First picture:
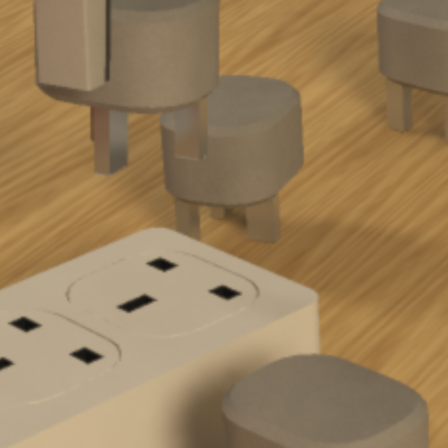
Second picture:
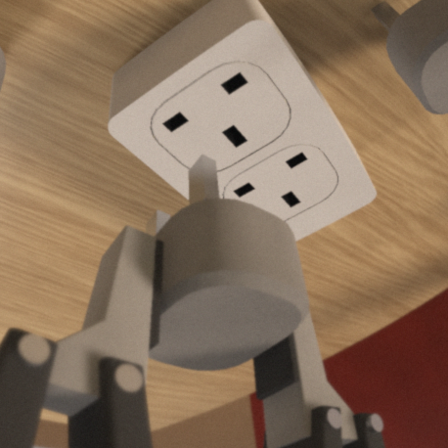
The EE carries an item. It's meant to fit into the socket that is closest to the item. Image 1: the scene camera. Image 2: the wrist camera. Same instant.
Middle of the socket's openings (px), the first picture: [161, 292]
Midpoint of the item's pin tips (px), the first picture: [128, 161]
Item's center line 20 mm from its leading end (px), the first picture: [127, 75]
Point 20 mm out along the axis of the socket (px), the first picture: [155, 212]
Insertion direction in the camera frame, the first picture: [0.08, 0.91, 0.41]
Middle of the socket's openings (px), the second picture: [222, 122]
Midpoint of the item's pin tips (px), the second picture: [208, 206]
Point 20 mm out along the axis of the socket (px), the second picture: [232, 166]
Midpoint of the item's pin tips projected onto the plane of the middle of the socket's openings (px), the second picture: [198, 136]
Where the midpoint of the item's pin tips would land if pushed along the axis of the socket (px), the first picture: [138, 280]
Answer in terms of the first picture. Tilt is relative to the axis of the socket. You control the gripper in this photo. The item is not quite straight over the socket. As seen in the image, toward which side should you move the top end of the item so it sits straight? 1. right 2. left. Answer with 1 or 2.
2
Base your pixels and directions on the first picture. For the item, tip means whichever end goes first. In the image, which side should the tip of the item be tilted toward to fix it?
Right
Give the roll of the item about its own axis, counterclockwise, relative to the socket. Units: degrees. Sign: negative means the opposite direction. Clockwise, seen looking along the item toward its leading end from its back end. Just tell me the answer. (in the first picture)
20.8
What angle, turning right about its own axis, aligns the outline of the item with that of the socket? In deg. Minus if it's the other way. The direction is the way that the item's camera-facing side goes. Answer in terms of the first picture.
-20.8
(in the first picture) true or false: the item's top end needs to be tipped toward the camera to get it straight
true
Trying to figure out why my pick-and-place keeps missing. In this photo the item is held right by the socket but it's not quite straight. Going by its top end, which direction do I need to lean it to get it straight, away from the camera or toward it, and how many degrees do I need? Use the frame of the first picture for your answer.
Toward the camera, 4.0°
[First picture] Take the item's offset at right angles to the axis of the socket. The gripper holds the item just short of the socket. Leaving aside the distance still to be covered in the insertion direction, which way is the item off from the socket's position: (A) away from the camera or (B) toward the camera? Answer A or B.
A
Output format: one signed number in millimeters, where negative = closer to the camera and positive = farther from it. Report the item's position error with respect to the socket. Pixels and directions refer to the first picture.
7
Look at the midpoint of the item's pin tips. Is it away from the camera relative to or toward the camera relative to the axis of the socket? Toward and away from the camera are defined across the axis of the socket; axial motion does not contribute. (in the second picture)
Away
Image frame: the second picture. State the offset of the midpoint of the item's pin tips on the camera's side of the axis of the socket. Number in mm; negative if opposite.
-4
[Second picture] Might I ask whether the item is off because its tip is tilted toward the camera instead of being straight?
No
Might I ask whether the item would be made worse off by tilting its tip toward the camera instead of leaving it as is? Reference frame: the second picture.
No
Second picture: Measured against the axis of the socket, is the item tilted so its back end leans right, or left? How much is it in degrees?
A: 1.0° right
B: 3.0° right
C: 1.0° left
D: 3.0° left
D
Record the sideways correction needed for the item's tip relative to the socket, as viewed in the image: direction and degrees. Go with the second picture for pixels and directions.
Left, 3.0°
